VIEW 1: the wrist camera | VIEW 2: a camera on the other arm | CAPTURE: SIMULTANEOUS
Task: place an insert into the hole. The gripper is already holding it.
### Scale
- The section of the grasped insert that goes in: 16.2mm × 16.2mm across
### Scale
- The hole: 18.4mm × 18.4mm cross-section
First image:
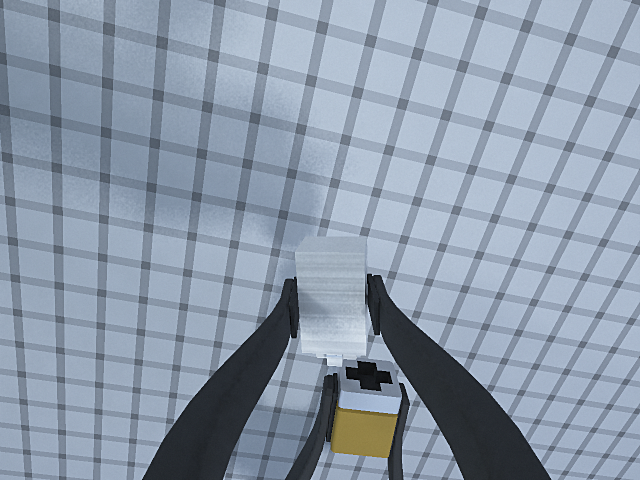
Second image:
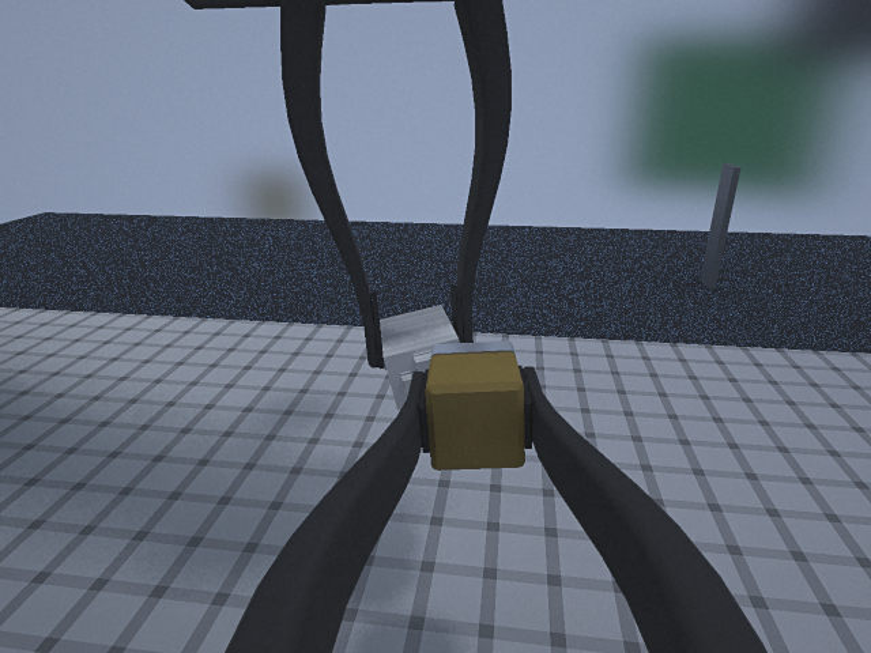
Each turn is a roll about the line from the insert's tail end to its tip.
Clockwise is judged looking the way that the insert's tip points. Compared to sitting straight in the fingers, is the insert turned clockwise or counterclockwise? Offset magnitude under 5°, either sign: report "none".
clockwise
